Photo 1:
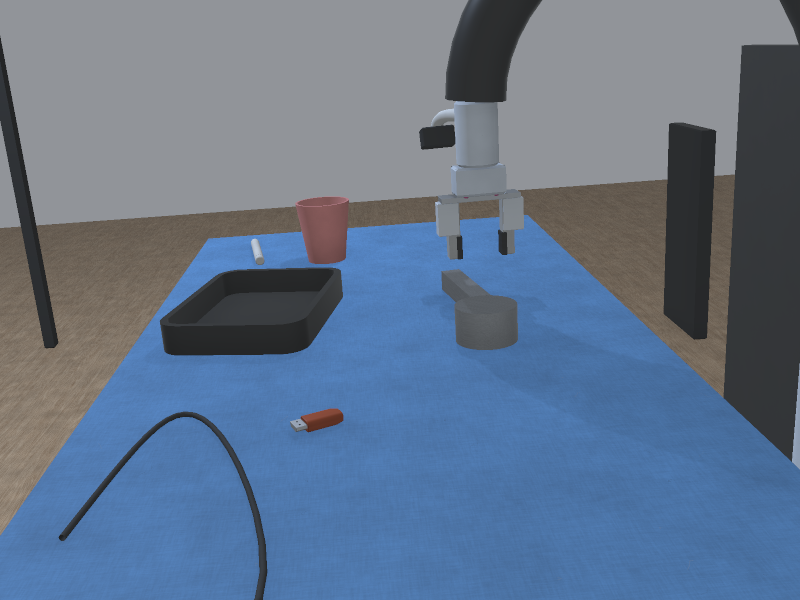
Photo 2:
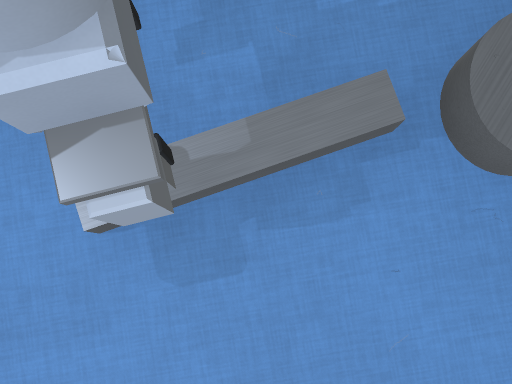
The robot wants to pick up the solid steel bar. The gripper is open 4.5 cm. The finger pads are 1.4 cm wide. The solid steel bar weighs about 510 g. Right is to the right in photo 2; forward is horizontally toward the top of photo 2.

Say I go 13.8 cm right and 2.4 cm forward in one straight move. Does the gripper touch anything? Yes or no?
No
